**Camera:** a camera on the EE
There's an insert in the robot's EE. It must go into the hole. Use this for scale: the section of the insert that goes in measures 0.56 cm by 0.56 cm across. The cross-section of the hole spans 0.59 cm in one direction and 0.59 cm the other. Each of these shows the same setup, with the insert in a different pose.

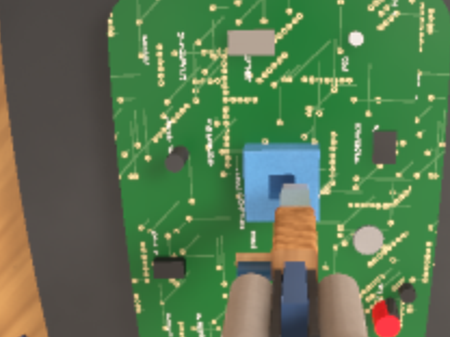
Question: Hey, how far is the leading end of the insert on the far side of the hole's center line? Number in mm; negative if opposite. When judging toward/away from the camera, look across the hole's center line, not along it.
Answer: 1

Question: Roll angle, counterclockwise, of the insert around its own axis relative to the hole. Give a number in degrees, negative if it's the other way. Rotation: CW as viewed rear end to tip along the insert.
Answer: 0

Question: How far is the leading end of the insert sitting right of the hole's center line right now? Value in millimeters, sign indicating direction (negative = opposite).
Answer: 3

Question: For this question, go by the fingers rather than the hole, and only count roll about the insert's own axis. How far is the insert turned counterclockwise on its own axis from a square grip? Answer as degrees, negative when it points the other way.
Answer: 0

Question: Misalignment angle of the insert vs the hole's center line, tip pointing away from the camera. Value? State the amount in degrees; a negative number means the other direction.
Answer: -2

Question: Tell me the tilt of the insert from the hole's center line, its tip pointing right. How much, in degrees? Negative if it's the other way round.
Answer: 0

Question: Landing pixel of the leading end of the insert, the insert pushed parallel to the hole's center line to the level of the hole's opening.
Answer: (295, 191)

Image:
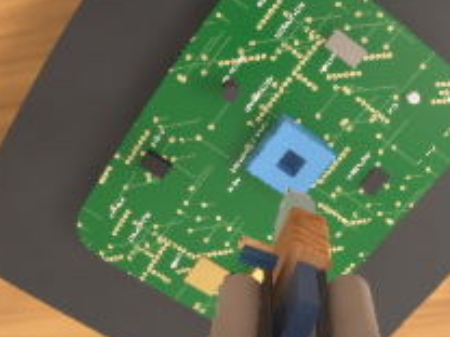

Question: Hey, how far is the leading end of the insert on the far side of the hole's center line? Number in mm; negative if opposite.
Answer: -1

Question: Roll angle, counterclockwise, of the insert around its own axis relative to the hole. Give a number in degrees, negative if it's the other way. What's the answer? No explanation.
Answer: 15

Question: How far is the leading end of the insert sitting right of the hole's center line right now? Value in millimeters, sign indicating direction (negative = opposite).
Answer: -1

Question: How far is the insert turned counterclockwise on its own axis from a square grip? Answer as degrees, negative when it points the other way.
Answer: -22

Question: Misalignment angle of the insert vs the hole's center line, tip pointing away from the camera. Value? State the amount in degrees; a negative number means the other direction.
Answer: 5

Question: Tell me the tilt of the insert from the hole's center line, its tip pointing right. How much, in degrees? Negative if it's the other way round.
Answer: 3

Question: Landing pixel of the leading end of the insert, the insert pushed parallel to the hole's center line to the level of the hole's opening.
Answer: (287, 161)

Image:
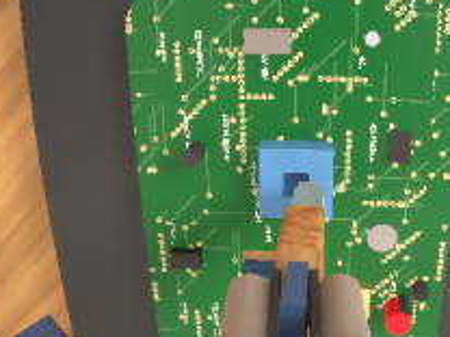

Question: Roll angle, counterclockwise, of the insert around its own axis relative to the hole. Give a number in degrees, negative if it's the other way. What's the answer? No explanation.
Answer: 0

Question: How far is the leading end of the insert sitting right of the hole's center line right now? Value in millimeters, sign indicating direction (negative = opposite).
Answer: 4

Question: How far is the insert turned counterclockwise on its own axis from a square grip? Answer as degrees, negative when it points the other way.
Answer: 0

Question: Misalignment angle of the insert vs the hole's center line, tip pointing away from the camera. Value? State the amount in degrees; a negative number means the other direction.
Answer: 0

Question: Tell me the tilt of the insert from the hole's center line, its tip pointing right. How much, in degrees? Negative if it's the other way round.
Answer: 0

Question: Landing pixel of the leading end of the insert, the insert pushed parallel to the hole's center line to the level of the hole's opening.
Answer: (311, 186)

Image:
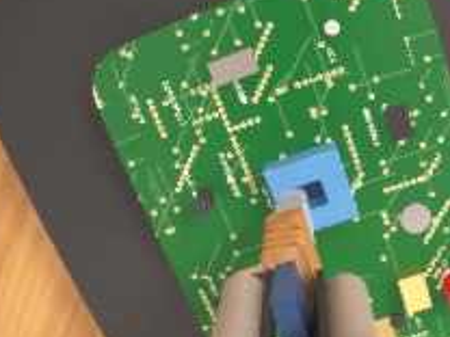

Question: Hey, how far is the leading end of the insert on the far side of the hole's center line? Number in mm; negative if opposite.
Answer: 1

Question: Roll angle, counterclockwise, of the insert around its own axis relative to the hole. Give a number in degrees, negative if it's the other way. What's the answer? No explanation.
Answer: -3

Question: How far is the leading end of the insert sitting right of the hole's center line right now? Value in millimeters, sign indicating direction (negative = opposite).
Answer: -4

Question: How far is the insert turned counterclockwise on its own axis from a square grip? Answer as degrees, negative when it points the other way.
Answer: 17

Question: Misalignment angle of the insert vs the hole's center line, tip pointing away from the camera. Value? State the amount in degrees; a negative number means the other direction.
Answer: 0

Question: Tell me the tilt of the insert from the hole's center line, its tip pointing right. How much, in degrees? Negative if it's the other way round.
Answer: 0

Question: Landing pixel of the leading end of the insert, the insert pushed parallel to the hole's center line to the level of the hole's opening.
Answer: (294, 201)
